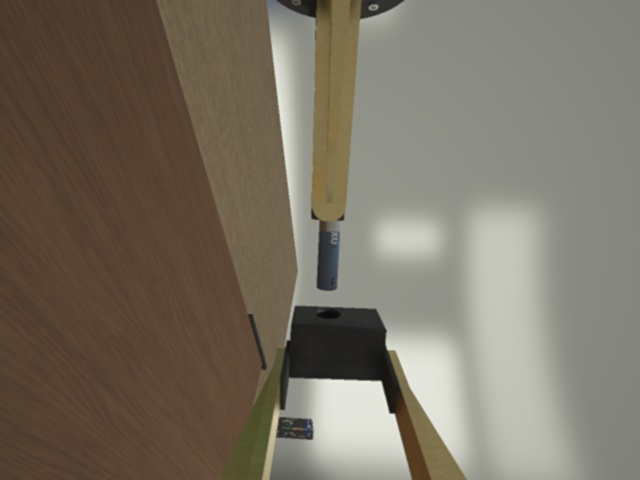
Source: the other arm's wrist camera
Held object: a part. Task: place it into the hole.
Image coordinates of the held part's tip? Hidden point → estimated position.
(326, 288)
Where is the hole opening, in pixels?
(328, 313)
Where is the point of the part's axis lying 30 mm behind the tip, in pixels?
(329, 228)
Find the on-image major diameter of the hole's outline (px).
23 px
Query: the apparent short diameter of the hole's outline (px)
9 px
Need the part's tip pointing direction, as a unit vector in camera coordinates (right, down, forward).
[-0.05, 0.99, 0.11]
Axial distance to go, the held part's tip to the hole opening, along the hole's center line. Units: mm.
11.1 mm
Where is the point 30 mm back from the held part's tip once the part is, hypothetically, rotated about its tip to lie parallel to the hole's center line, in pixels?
(329, 228)
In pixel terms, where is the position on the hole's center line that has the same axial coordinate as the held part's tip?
(329, 291)
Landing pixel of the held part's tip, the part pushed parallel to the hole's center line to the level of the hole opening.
(325, 309)
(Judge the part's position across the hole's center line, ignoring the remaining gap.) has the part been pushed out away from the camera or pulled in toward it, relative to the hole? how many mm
pushed out away from the camera, 5.2 mm
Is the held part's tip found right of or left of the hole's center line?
left
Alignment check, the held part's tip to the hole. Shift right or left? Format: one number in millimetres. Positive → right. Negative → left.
1.3
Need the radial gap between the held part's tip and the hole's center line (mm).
5.3 mm
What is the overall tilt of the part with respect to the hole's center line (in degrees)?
3°
